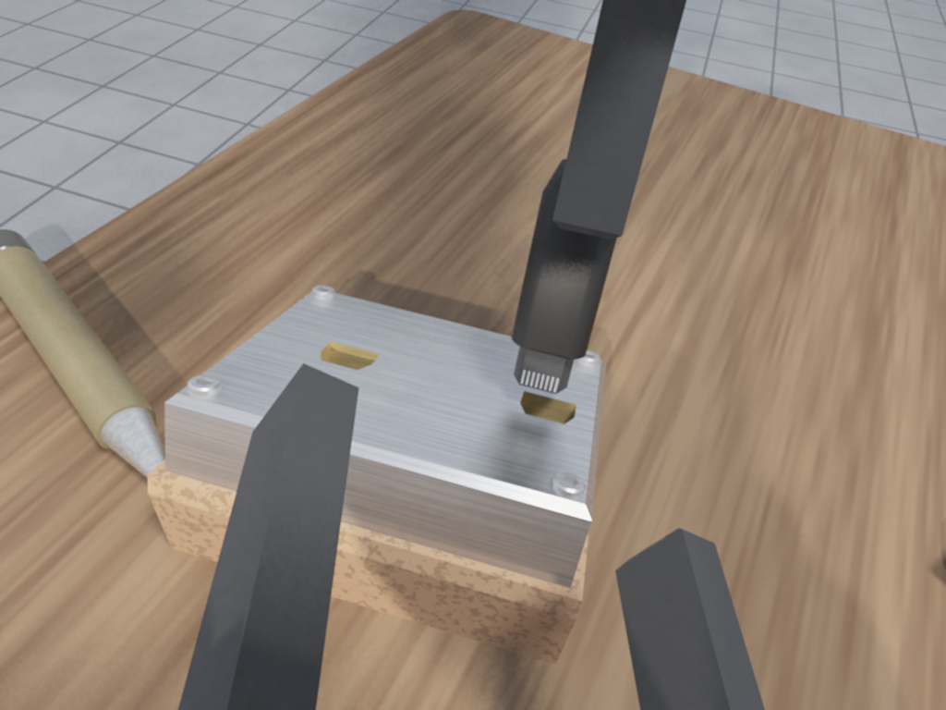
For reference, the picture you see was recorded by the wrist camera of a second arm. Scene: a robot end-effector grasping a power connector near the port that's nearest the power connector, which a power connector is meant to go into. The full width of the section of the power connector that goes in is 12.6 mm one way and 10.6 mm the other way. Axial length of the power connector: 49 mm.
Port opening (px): (547, 408)
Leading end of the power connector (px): (540, 380)
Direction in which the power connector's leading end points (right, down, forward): [-0.17, 0.89, 0.42]
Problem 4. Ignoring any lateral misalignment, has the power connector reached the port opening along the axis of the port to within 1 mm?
No
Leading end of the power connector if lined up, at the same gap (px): (554, 383)
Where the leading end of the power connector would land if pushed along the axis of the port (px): (534, 404)
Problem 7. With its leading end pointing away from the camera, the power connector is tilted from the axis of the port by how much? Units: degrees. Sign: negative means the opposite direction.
-1
